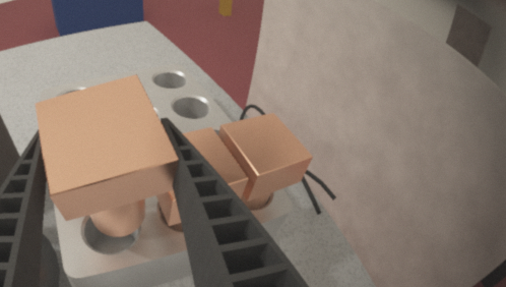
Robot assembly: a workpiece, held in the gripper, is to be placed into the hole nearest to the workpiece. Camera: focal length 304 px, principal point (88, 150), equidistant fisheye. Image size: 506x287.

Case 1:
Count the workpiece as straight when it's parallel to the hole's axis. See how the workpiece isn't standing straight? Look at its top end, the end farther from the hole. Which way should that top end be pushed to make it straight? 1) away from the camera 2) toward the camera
1
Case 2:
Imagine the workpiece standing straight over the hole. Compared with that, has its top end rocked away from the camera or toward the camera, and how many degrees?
Toward the camera, 11.7 degrees.
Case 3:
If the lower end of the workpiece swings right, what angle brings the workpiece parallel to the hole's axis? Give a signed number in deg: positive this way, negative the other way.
-3.5
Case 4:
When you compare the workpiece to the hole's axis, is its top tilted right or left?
Left
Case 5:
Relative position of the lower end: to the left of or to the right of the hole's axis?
Right
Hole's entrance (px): (110, 227)
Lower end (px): (118, 210)
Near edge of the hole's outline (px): (112, 251)
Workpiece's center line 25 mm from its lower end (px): (113, 192)
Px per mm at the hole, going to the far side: 1.3
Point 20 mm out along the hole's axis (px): (108, 209)
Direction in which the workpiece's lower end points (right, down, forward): [0.17, 0.55, 0.81]
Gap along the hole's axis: 18 mm
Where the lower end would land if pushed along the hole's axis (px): (119, 226)
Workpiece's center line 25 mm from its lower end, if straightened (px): (115, 183)
